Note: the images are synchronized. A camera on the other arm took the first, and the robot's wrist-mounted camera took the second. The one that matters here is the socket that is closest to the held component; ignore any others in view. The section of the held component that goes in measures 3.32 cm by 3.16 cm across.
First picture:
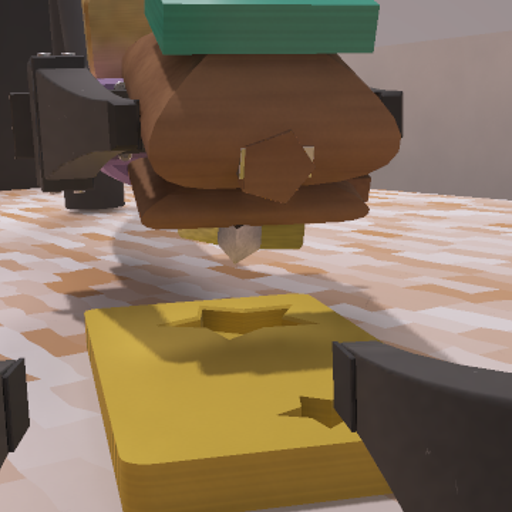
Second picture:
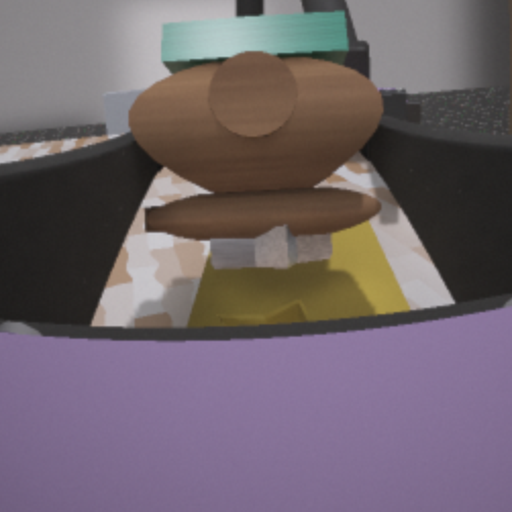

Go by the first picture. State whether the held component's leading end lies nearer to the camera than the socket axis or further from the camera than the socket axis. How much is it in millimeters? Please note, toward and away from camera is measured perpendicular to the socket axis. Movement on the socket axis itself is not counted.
2 mm nearer
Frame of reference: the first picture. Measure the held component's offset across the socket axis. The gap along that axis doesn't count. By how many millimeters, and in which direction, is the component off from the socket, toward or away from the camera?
2 mm toward the camera
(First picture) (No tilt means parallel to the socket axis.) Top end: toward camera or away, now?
toward
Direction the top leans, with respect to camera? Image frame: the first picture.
Toward the camera.
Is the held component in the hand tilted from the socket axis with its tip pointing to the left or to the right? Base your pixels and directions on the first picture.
left
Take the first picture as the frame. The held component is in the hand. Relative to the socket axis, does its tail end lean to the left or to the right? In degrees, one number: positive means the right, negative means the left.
5
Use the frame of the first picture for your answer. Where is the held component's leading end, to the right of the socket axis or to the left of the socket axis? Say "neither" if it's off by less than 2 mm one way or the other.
neither
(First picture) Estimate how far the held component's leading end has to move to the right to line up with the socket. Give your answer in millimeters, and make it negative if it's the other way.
-2
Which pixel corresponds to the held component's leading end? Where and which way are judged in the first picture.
(241, 234)
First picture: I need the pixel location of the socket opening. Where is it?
(239, 318)
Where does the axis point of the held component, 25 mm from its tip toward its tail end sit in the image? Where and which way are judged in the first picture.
(247, 146)
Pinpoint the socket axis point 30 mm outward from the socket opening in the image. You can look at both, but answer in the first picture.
(235, 210)
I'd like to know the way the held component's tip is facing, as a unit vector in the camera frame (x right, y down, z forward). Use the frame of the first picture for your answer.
[-0.06, 0.83, 0.56]
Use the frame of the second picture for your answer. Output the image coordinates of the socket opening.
(277, 337)
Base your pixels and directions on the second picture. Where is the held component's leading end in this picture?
(268, 262)
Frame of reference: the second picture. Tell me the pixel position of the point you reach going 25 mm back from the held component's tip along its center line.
(263, 172)
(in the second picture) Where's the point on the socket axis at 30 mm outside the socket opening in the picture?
(271, 245)
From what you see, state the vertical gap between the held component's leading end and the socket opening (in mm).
24
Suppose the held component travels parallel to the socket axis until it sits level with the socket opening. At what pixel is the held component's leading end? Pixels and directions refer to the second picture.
(273, 333)
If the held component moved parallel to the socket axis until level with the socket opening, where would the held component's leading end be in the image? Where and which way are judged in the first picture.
(244, 320)
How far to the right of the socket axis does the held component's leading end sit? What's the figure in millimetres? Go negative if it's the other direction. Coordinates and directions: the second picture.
-1
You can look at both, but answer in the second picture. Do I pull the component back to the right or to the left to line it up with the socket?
right
